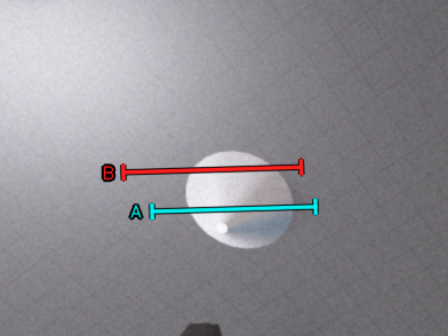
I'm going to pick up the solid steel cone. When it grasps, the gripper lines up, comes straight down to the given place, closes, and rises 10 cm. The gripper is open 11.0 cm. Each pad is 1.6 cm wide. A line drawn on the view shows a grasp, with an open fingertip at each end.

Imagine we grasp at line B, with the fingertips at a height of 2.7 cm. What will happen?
The fingers miss it, and close on air.
